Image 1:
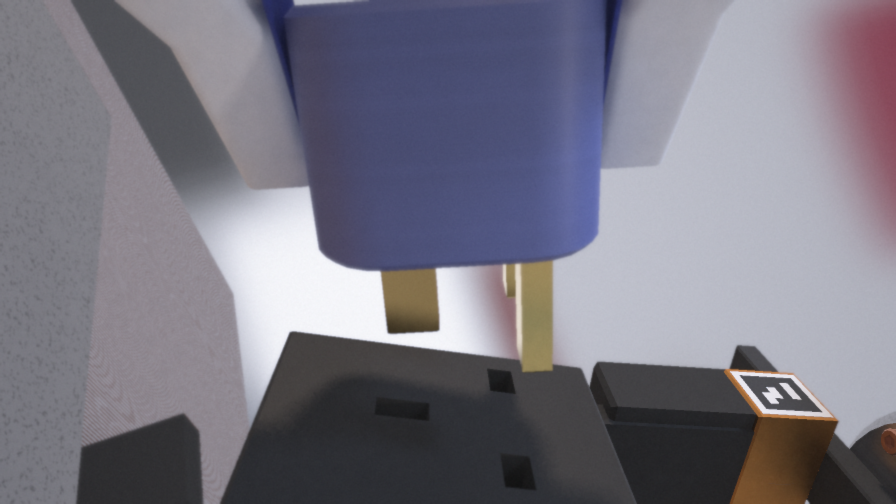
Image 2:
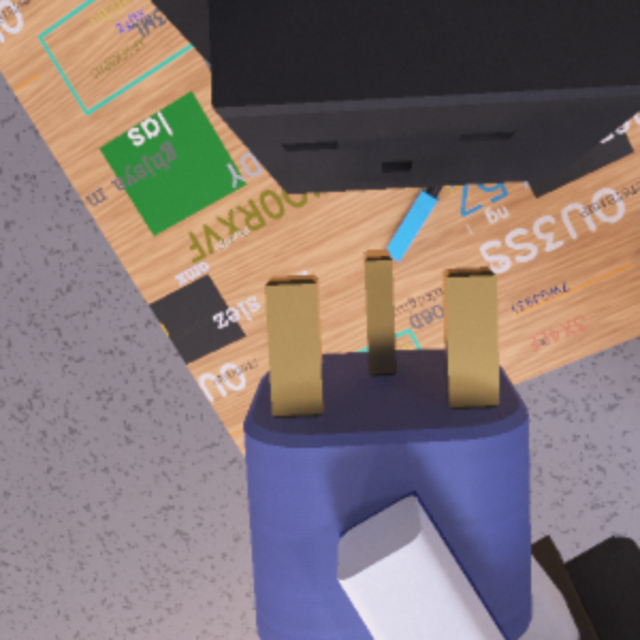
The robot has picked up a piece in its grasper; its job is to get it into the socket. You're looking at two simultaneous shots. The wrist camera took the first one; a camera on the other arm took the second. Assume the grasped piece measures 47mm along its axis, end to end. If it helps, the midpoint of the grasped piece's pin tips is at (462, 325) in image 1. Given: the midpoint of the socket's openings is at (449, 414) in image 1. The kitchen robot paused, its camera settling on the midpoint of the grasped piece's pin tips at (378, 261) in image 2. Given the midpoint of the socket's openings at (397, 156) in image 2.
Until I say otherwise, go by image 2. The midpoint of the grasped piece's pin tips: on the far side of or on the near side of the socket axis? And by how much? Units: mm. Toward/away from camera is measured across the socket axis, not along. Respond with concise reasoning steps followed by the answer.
Image 2: tip at (378, 261), socket at (397, 156)
Image 1: tip at (462, 325), socket at (449, 414)
Let g be the gap along the axis, d the offset away from image 2's camera, and s the offset to the right in image 2
s ≈ -3.3 mm
In image 2 it looks 14.0 mm out along the axis: 0.98 g + 0.2 d = 14.0
In image 1 it looks -0.8 mm across the axis (right is positive): -0.99 d + 0.17 s = -0.8
Solving: g = 14.2 mm, d = 0.2 mm
Answer: far side, 0.2 mm

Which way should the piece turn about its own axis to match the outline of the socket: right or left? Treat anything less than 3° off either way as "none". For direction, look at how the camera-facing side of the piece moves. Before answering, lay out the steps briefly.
Across its tip, its midline runs from (274, 265) to (481, 256)
Matched to the socket, that would run from (275, 265) to (482, 257)
So it's rolled about 1° right
Answer: none

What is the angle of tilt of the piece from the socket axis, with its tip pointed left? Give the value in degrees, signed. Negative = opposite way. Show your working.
Tip at (378, 261)
30 mm back along its center line: (387, 470)
If it were straight, that would be at (390, 486)
The difference has a component of 3.6 px left
At about 7.3 px/mm, that's 3.6 / 7.3 = 0.5 mm
Its rear end leans asin(0.5 / 30) = 1° that way, so its tip points right
Answer: -1

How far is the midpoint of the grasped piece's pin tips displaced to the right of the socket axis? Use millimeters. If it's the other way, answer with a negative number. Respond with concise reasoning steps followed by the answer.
Tip at (378, 261), socket at (397, 156)
Gap along the axis ≈ 14.2 mm
Pushed straight in, it lands at (373, 158)
Its miss has a component of 24.2 px left
Scale that way ≈ 7.24 px/mm
Offset = 24.2 / 7.24 = 3.3 mm
Answer: -3.3

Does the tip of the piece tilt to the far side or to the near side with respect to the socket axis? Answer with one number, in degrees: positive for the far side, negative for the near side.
-13

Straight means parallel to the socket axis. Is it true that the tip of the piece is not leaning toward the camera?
No
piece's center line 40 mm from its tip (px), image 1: (447, 54)
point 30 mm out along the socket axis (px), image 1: (485, 240)
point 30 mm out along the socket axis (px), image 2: (409, 377)
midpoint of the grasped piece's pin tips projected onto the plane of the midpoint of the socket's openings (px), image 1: (447, 401)

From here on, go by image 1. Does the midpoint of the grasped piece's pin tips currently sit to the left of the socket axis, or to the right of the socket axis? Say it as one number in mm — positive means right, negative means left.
-0.8

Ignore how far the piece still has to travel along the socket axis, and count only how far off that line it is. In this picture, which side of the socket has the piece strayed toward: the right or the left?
It has strayed toward the left.
